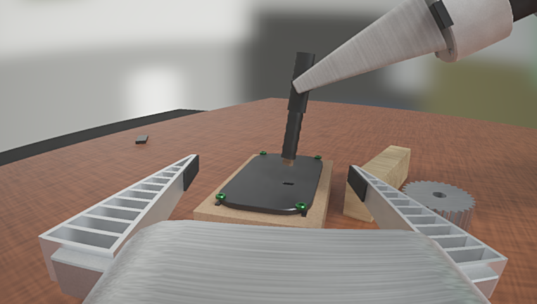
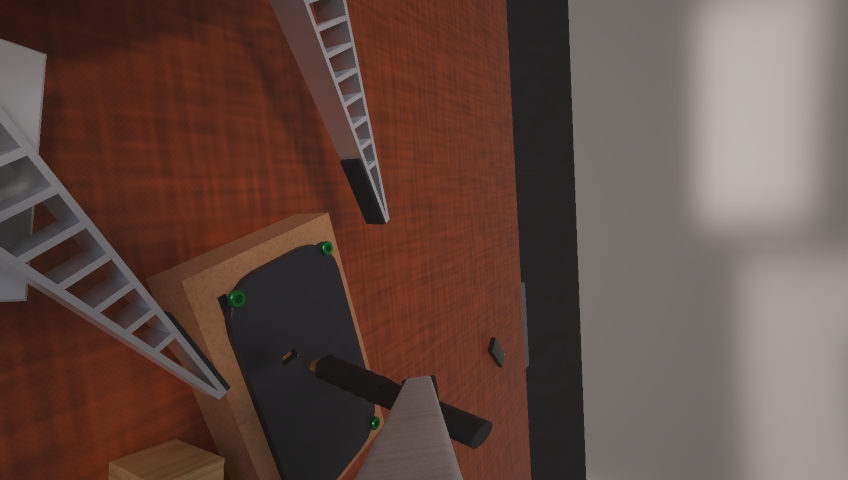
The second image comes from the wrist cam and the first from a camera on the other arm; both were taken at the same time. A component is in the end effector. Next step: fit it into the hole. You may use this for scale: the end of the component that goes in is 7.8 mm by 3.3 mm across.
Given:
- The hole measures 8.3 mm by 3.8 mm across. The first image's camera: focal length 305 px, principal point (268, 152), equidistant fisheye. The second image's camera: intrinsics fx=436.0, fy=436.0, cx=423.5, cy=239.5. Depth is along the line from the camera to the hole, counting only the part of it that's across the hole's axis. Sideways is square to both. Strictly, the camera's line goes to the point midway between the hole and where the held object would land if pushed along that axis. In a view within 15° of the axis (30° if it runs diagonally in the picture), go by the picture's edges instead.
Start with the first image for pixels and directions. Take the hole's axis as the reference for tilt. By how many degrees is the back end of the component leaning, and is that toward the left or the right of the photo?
8°, toward the right.
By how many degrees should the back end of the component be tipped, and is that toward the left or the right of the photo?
8°, toward the left.
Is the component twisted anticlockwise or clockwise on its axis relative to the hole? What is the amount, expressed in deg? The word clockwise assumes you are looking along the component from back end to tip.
Clockwise, 16°
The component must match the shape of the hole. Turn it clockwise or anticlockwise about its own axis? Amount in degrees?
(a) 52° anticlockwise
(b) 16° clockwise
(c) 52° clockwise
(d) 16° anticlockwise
d
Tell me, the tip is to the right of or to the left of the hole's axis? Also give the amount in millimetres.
Left, 1 mm
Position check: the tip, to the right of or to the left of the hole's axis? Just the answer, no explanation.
Left
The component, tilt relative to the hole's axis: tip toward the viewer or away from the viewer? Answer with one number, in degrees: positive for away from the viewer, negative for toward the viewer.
-4
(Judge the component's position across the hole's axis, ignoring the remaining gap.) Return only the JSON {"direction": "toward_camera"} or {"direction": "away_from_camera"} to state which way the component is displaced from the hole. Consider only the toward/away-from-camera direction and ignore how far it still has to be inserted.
{"direction": "away_from_camera"}
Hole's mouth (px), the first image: (288, 183)
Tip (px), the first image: (286, 164)
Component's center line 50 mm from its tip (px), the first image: (299, 92)
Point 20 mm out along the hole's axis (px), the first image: (289, 155)
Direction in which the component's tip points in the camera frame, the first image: [-0.16, 0.96, 0.22]
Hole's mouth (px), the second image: (290, 356)
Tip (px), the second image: (316, 362)
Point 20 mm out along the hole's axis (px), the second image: (325, 363)
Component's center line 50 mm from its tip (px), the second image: (414, 405)
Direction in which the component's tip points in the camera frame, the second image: [-0.80, -0.12, 0.58]
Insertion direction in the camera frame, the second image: [-0.86, 0.01, 0.51]
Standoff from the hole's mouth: 13 mm
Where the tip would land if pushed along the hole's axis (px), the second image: (294, 358)
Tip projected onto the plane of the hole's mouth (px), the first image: (286, 182)
